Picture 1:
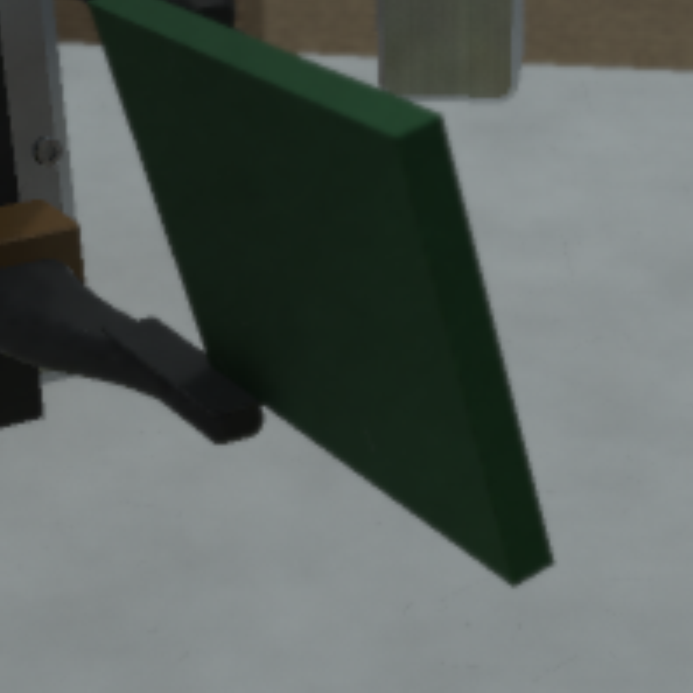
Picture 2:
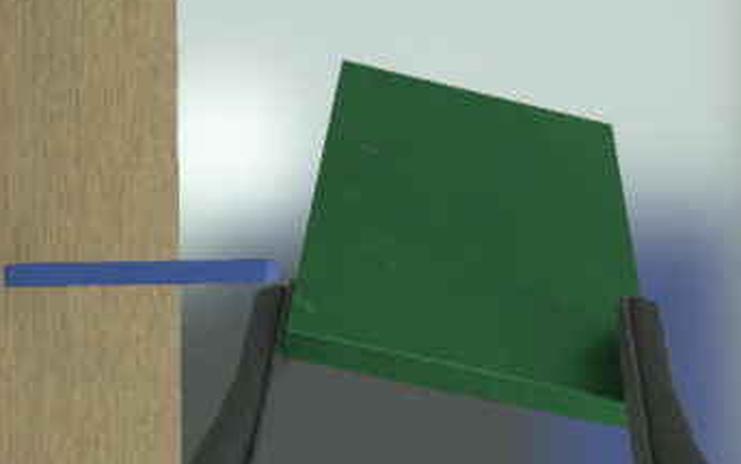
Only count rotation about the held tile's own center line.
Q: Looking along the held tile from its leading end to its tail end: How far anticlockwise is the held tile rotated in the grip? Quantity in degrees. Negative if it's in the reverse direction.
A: 14
